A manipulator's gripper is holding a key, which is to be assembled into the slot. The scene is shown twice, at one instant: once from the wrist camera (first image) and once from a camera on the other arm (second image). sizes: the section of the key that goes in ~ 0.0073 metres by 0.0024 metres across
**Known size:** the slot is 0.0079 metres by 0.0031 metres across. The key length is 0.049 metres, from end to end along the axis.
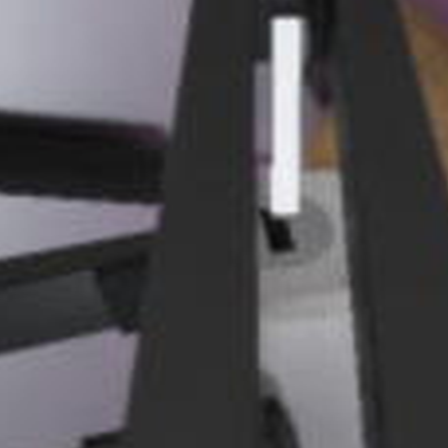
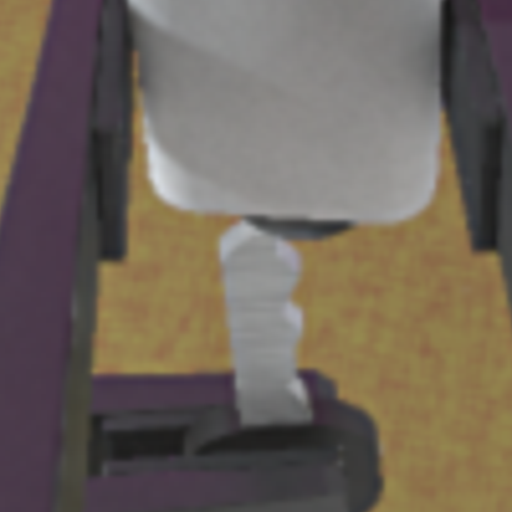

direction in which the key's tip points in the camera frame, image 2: [-0.08, -0.70, -0.70]
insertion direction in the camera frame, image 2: [-0.07, -0.70, -0.71]

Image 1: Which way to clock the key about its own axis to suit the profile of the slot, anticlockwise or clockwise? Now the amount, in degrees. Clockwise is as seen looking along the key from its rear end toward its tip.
9° anticlockwise
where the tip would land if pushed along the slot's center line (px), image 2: (255, 177)
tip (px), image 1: (283, 210)

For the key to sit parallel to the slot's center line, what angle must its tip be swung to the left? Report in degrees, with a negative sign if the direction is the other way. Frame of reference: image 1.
0
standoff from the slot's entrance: 7 mm

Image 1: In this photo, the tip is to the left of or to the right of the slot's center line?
right

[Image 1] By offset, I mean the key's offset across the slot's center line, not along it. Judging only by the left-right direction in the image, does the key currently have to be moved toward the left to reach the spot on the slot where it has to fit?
Yes
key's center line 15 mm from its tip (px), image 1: (284, 103)
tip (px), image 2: (259, 225)
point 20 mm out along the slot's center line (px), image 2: (313, 318)
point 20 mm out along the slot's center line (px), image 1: (278, 92)
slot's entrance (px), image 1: (276, 229)

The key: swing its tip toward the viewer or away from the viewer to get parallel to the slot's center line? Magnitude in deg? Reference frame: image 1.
1° away
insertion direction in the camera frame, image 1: [0.01, 0.87, 0.49]
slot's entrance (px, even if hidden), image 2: (305, 179)

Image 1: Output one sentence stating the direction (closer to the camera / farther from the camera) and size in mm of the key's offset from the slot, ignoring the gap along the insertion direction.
The key is 4 mm closer to the camera.
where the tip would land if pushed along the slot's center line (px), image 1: (283, 255)
